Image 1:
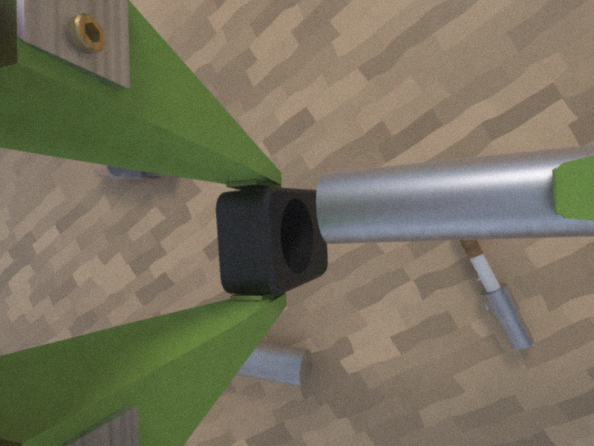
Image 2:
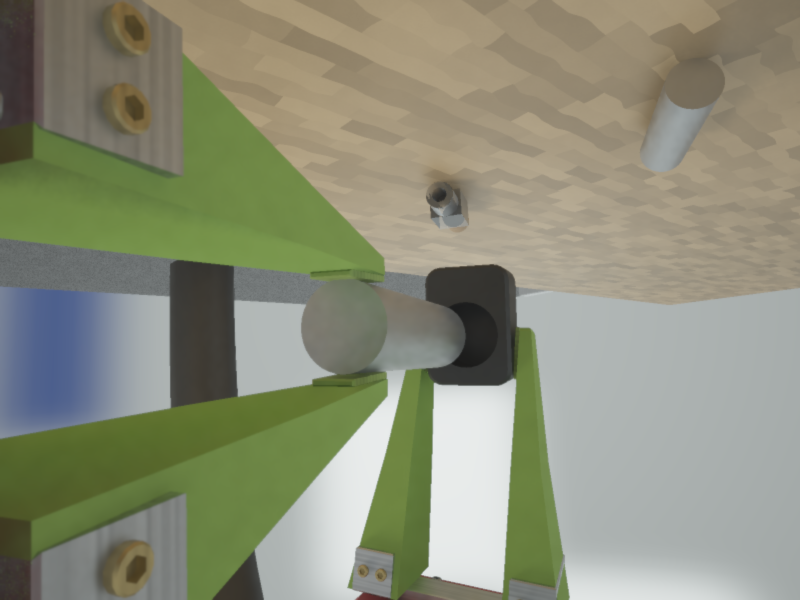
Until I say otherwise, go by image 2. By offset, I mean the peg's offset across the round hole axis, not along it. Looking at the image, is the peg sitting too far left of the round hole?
Yes
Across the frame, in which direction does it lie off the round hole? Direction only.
left
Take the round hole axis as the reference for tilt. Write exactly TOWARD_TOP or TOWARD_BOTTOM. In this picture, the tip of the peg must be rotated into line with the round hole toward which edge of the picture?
TOWARD_TOP
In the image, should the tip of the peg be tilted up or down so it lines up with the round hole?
up
